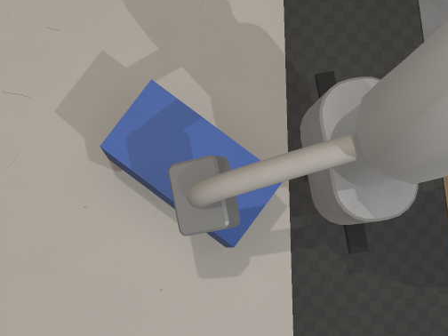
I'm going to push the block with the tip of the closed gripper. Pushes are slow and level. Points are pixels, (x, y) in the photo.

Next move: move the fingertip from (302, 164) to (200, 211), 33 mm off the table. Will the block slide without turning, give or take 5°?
No.
